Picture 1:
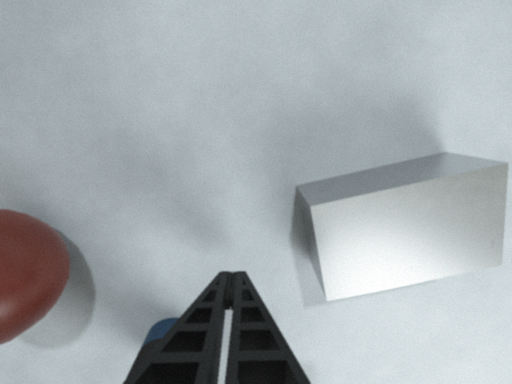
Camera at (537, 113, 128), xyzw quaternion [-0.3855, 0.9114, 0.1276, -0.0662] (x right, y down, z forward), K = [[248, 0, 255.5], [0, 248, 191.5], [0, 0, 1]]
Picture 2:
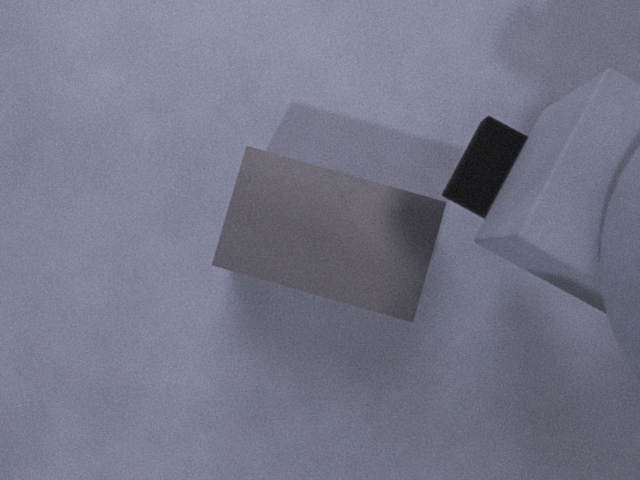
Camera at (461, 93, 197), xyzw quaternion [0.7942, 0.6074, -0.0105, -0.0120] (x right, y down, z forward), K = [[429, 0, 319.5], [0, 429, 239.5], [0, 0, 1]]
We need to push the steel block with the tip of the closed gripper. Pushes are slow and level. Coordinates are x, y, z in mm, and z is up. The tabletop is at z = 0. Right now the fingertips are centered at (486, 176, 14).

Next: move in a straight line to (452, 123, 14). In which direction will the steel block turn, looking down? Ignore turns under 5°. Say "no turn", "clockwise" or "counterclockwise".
counterclockwise
